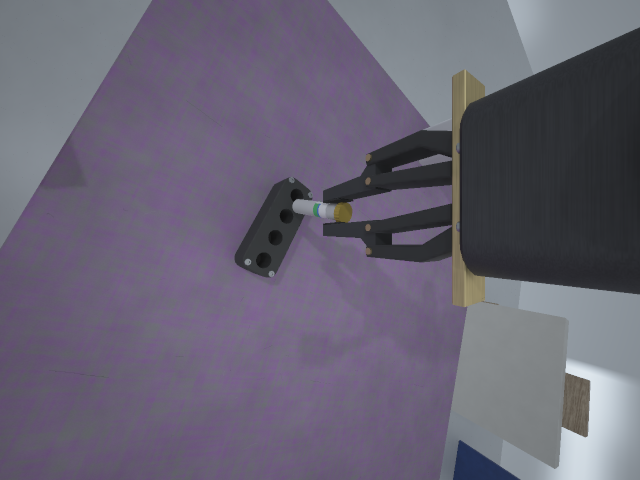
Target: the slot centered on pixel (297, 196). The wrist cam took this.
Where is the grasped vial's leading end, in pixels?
(297, 206)
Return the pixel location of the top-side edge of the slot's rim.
(294, 188)
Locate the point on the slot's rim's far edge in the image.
(302, 194)
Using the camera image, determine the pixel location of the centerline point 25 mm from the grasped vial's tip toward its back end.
(314, 208)
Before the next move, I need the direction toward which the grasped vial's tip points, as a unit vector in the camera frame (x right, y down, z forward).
[-0.68, -0.20, 0.70]
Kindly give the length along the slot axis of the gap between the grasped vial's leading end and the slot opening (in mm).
7
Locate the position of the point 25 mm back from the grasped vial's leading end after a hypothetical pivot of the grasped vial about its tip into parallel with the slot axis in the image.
(311, 202)
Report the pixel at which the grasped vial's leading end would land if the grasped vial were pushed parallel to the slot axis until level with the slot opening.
(293, 206)
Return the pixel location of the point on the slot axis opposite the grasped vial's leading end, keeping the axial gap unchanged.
(300, 194)
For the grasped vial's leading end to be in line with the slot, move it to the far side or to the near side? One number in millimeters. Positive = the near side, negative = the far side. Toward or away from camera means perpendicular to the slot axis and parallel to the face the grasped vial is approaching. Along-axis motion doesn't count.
-7
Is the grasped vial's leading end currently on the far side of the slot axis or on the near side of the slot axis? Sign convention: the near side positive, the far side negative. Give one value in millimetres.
7
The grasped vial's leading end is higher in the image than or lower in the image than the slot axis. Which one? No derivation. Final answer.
lower
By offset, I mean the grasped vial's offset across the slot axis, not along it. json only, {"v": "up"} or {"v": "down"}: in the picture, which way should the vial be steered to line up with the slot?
{"v": "up"}
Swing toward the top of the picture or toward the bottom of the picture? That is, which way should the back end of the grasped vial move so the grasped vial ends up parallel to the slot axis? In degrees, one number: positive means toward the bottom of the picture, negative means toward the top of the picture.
-14
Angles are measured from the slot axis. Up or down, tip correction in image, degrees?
Down 14°
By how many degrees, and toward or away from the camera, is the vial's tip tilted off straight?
5 degrees, toward the camera.
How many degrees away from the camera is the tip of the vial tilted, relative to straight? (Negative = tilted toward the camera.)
-5°
